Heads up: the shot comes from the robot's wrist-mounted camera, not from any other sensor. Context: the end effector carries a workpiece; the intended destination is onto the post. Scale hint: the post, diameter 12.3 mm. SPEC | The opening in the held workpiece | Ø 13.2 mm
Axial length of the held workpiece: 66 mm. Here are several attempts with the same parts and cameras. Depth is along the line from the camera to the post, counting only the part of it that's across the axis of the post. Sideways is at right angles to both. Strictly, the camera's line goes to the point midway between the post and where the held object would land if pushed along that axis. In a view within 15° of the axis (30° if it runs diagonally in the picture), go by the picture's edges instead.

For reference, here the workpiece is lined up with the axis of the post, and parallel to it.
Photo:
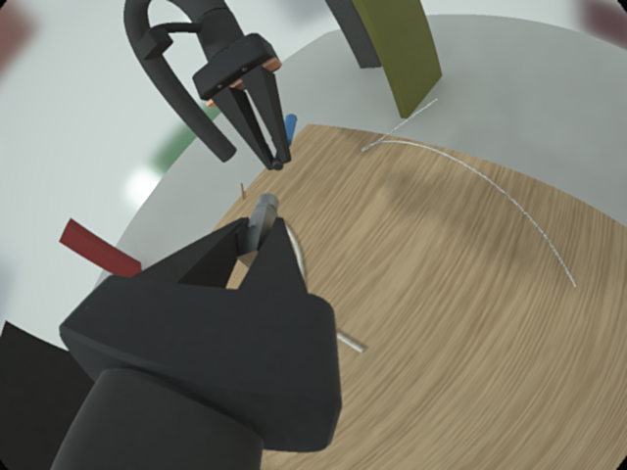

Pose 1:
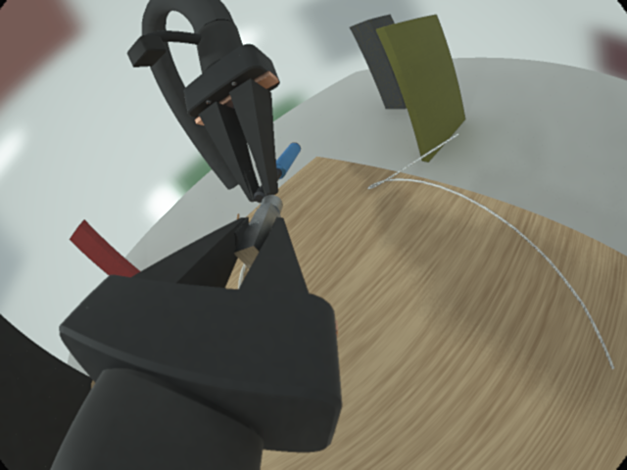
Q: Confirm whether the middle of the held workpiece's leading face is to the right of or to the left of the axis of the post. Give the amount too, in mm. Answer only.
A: 12.6 mm right
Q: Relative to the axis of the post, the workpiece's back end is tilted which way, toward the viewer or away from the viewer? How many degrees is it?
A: 3 degrees away
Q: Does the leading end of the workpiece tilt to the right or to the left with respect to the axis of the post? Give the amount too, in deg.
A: 5 degrees left
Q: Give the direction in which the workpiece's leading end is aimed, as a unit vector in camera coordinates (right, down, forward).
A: [0.09, -0.66, 0.75]
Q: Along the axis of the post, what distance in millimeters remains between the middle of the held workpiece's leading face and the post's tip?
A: 6.0 mm

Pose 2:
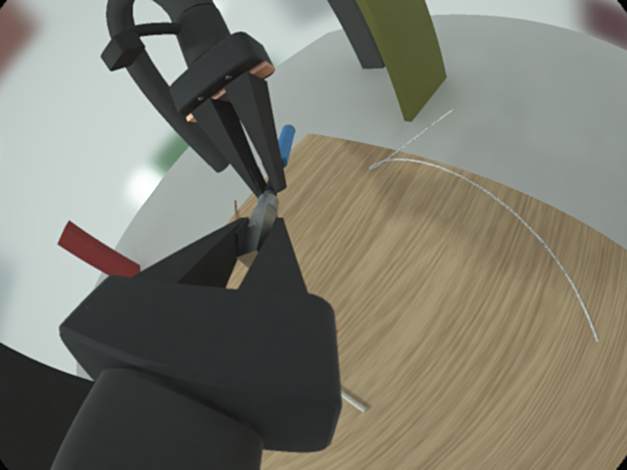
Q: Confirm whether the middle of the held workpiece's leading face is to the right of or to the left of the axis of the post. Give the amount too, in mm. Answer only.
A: 0.1 mm left
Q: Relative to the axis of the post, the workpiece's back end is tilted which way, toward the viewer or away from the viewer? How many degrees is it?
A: 0 degrees
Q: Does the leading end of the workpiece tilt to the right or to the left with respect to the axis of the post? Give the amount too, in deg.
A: 0 degrees
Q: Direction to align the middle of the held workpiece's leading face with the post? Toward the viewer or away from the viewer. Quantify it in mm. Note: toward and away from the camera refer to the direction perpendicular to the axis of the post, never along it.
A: 0.1 mm away
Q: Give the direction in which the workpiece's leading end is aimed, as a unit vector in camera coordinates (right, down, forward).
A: [0.02, -0.72, 0.70]
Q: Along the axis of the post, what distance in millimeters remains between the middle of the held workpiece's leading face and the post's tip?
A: 7.0 mm

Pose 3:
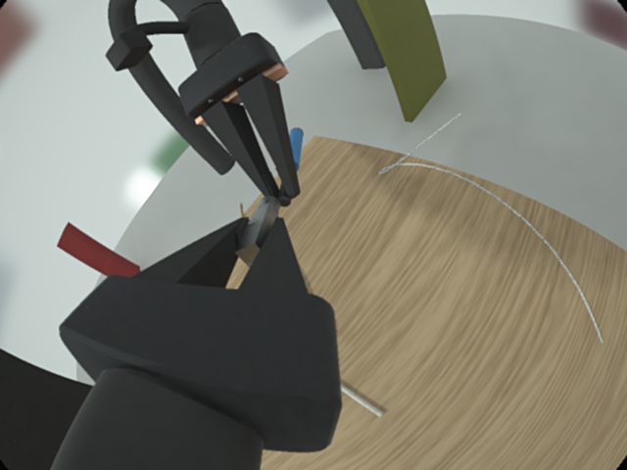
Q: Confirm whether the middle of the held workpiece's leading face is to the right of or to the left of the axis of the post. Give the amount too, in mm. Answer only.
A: 11.7 mm left
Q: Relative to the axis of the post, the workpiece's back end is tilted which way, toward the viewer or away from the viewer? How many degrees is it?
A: 6 degrees toward
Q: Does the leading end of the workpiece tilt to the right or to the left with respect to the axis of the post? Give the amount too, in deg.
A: 3 degrees right
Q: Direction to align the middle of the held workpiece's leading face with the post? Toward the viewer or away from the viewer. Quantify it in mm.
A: 3.8 mm toward
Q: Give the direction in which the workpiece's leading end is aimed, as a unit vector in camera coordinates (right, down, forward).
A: [0.04, -0.63, 0.78]
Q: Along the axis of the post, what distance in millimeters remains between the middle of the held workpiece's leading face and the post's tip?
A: 1.3 mm

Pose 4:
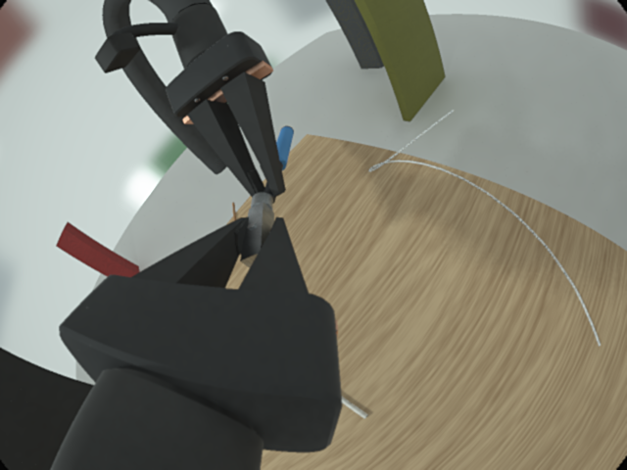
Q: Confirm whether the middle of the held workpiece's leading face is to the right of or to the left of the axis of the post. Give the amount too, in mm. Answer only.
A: 5.1 mm left
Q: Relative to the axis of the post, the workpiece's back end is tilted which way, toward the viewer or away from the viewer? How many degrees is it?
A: 1 degree away
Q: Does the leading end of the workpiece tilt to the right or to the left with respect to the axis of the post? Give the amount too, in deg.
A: 7 degrees left
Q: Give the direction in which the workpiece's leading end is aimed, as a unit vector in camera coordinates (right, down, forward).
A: [-0.10, -0.75, 0.65]
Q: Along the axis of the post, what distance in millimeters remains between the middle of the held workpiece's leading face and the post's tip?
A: 1.3 mm

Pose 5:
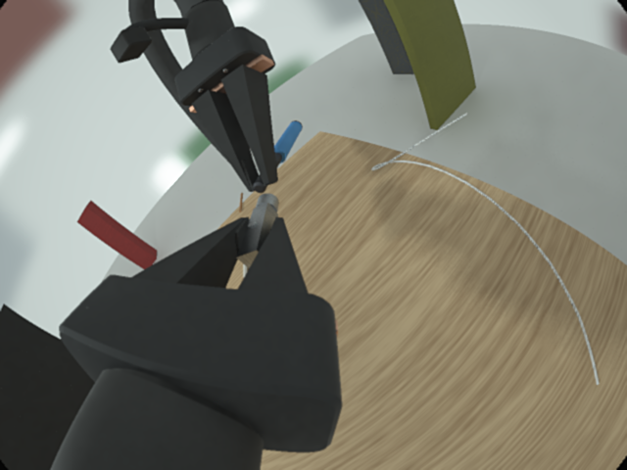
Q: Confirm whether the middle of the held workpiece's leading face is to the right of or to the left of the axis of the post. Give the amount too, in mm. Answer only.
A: 13.0 mm right
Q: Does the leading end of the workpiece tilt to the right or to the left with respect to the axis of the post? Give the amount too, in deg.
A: 7 degrees left
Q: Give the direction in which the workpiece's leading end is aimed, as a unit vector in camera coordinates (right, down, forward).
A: [0.02, -0.72, 0.70]
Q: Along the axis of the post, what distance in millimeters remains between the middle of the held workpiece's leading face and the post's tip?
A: 9.2 mm

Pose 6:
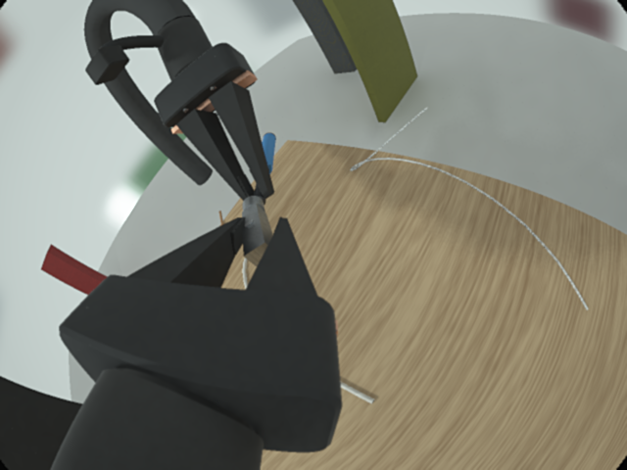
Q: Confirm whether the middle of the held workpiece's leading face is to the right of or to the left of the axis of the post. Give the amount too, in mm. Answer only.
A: 5.3 mm left
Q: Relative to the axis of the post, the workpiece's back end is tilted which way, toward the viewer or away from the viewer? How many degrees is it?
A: 6 degrees toward
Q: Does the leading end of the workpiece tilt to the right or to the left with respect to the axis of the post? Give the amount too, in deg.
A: 10 degrees left
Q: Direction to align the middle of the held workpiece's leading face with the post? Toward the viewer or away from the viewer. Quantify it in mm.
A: 2.4 mm away
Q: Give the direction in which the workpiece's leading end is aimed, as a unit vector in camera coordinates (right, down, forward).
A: [-0.28, -0.63, 0.72]
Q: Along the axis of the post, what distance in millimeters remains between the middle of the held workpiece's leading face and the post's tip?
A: 7.4 mm

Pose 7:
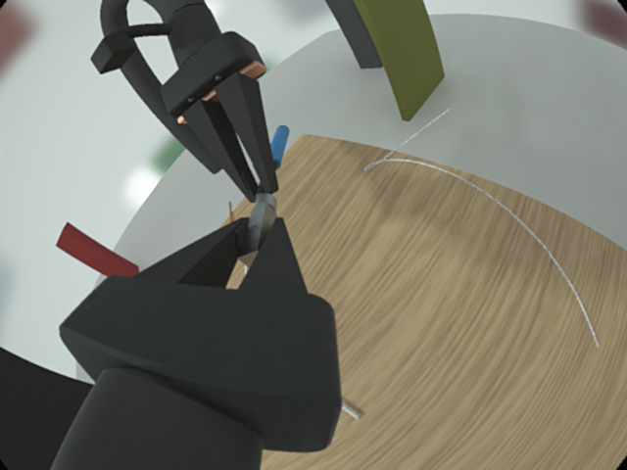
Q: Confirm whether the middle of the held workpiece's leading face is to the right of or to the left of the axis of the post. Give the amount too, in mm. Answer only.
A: 5.1 mm right
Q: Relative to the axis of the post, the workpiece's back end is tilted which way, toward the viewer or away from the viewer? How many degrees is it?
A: 1 degree toward
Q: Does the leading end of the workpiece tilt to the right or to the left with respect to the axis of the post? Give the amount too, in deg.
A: 2 degrees left
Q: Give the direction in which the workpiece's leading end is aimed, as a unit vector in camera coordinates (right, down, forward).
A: [-0.02, -0.72, 0.70]
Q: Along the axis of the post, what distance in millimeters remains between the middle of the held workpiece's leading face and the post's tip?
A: 1.0 mm
